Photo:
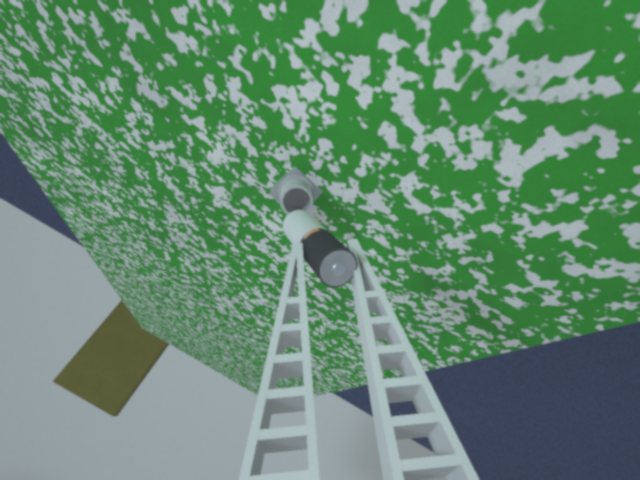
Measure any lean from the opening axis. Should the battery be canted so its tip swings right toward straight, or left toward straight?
Right
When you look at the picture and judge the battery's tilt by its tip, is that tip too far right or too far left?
The tip is too far left.
